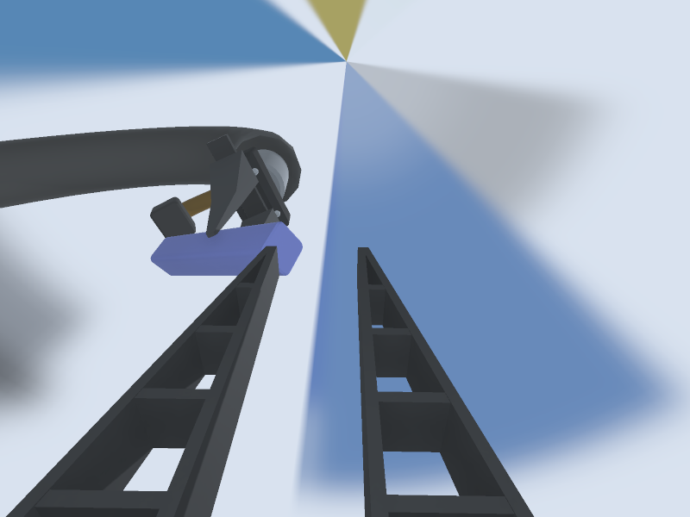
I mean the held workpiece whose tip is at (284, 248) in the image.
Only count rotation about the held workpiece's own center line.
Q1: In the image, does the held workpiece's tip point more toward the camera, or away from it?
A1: toward
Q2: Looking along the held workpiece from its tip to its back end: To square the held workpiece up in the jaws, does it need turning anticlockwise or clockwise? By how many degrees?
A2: clockwise, 18 deg
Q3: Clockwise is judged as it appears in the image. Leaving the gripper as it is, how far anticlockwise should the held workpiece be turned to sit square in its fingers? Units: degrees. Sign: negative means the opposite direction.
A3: -18
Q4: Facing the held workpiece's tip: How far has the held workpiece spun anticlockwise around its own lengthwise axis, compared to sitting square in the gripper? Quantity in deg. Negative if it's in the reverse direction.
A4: 18
